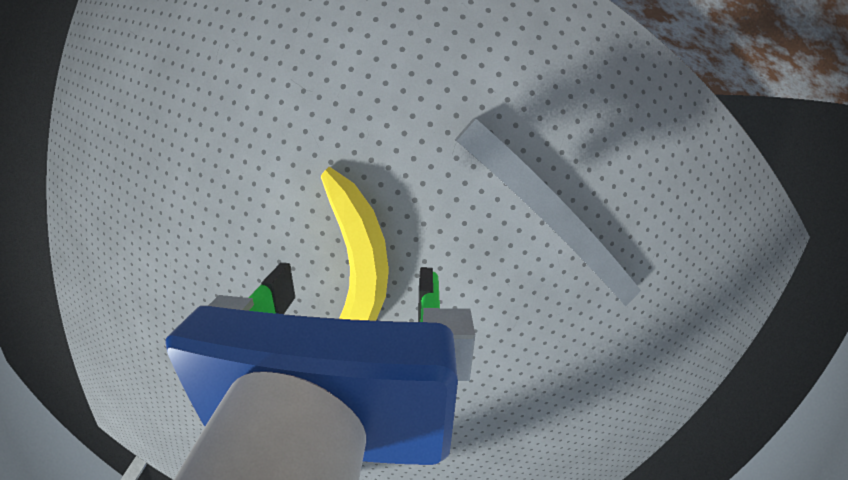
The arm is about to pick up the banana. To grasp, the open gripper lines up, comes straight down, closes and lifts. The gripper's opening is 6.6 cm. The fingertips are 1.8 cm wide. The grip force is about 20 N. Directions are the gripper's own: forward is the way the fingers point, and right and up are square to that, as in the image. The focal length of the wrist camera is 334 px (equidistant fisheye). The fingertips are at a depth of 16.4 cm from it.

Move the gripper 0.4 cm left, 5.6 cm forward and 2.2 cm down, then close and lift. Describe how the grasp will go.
The fingers miss it, and close on air.
